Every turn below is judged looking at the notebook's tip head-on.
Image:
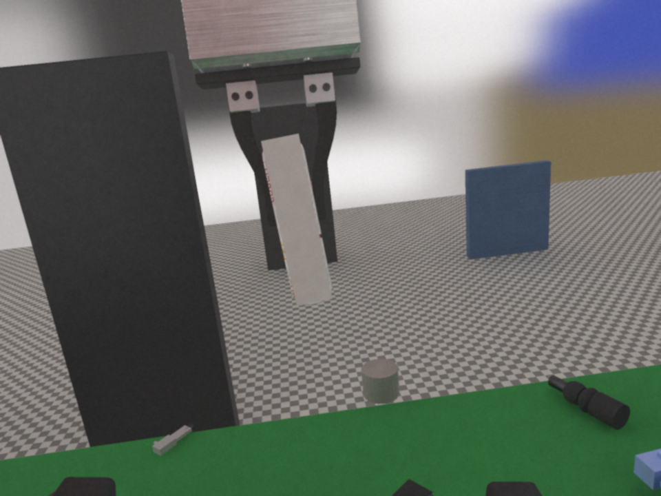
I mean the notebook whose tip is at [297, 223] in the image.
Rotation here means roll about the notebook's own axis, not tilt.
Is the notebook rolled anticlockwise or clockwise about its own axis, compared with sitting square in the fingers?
Anticlockwise
